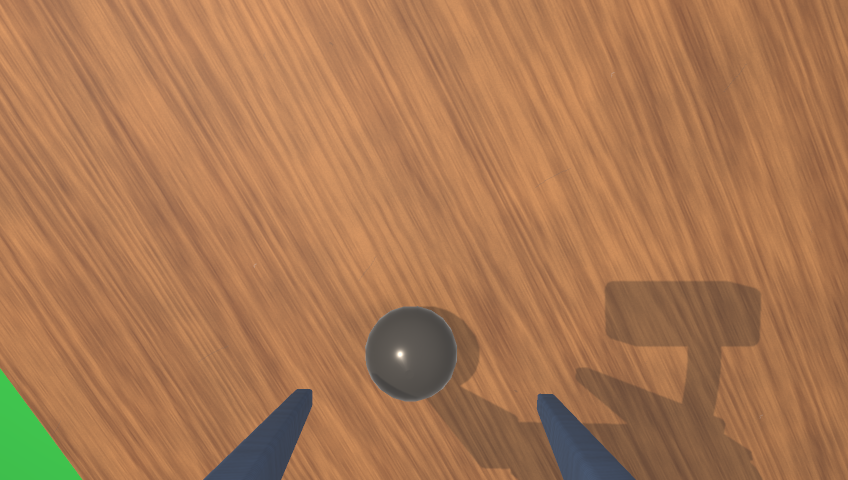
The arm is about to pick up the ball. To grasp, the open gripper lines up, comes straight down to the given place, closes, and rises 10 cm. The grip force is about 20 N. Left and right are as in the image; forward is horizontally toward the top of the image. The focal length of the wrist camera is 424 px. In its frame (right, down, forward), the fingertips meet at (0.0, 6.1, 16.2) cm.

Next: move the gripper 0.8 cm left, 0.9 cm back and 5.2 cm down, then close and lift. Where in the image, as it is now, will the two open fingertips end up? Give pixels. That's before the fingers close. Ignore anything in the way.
(325, 358) and (495, 361)

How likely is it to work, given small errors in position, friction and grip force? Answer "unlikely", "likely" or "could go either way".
likely

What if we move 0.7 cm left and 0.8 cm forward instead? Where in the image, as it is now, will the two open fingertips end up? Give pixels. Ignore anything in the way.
(292, 376) and (518, 381)

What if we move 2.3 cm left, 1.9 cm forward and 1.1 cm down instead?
(262, 339) and (475, 343)

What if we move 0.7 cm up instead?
(307, 406) and (541, 411)

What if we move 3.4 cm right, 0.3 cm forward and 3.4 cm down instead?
(406, 351) and (593, 355)
